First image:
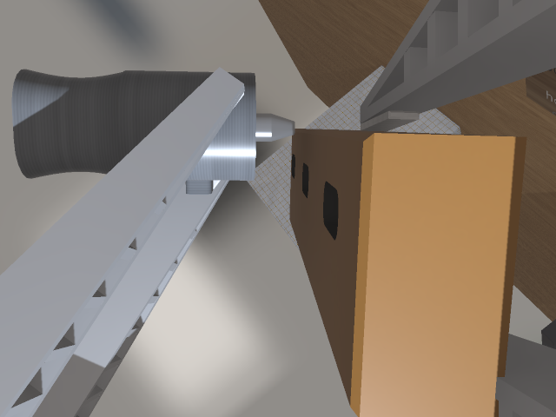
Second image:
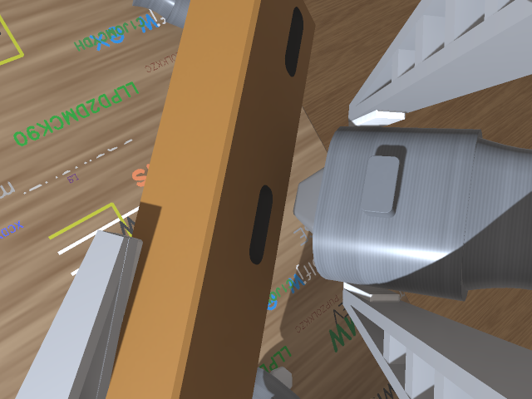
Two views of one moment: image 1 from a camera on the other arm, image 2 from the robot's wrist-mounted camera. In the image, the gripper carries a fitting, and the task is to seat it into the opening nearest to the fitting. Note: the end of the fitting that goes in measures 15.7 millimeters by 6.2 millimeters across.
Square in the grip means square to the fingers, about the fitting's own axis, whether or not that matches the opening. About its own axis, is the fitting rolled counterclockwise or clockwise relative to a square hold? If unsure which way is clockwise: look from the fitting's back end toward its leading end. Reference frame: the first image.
clockwise

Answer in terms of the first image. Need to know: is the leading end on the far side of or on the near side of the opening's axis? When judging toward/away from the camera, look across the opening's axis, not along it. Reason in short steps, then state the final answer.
The first image: leading end at (293, 128), opening at (305, 179)
The second image: leading end at (298, 199), opening at (261, 224)
Let g be the gap along the axis, d the offset away from the first image's camera, and s the offset downward in the first image
s ≈ -11.6 mm
In the first image it looks 3.1 mm out along the axis: 1.0 g + 0.09 d = 3.1
In the second image it looks -6.2 mm across the axis (down is positive): -0.98 d - 0.2 s = -6.2
Solving: g = 2.3 mm, d = 8.7 mm
Final answer: far side

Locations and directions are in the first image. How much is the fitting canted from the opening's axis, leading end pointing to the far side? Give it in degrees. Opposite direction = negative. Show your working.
If it were straight, the fitting would be seen about 87° from end-on
It's seen about 84° from end-on
Its back end leans 87 - 84 = 3° to the near side, so its leading end points to the far side
Final answer: 3
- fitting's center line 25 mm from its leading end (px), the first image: (185, 126)
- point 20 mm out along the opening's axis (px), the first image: (214, 177)
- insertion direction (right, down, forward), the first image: [1.00, 0.02, 0.04]
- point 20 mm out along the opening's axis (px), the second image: (358, 231)
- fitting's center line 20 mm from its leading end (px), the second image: (386, 207)
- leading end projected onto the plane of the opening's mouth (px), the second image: (288, 198)
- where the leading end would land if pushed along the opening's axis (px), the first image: (303, 128)
